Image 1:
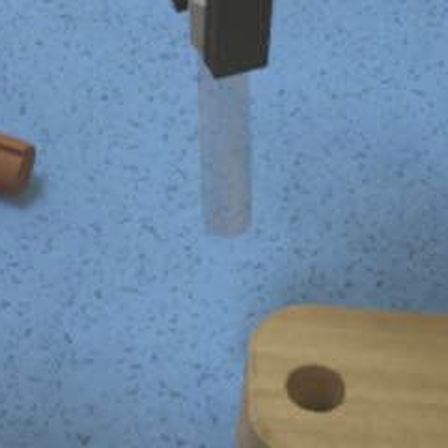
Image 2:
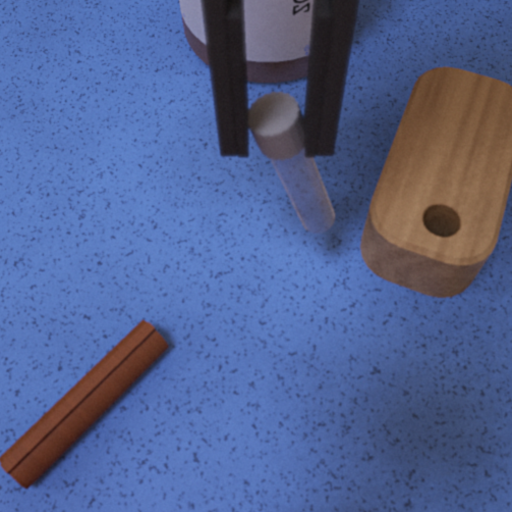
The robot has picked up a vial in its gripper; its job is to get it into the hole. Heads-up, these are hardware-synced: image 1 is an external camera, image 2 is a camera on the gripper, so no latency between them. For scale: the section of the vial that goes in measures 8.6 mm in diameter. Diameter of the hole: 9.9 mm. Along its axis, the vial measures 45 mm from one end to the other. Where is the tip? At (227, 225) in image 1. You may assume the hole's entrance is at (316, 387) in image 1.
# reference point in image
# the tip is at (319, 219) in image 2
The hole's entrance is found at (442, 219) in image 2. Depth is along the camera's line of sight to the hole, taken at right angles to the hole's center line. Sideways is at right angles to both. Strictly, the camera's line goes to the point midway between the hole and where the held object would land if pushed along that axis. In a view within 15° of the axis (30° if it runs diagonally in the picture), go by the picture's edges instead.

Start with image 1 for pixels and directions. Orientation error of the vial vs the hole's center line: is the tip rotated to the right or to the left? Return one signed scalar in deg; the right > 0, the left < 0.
8
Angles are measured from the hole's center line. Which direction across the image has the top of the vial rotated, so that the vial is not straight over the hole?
Left
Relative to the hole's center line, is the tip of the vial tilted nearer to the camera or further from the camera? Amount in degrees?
13 deg nearer
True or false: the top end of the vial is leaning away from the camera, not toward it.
True
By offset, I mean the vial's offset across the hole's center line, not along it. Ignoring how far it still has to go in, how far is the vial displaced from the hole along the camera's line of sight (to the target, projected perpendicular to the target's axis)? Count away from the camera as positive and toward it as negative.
+27 mm
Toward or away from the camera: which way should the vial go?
Toward the camera
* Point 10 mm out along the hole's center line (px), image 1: (323, 348)
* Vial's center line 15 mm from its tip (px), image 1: (225, 151)
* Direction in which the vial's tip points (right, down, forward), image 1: [0.05, 0.87, 0.50]
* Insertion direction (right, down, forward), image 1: [-0.05, 0.71, 0.70]
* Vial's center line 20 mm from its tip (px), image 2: (301, 179)
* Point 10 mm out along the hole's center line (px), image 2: (451, 200)
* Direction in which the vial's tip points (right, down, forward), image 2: [0.28, 0.49, 0.82]
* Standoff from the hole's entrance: 6 mm
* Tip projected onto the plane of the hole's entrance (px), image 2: (317, 230)
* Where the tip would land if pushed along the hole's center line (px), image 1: (224, 248)
